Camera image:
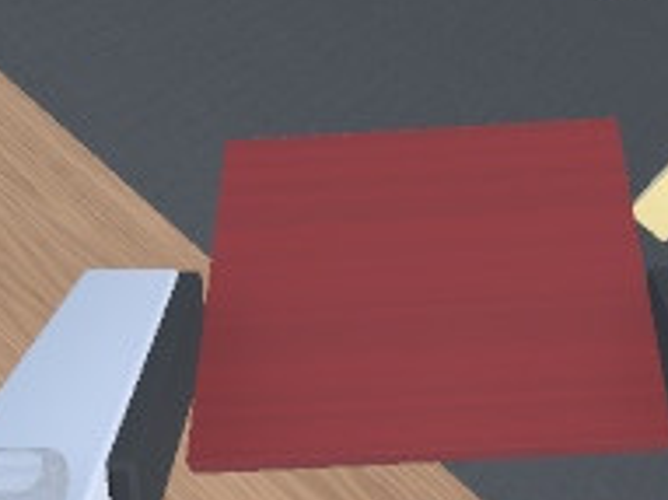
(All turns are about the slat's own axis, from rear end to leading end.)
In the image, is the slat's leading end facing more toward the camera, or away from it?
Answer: Away
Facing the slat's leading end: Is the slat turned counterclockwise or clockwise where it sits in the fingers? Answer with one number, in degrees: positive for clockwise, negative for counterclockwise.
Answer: +4
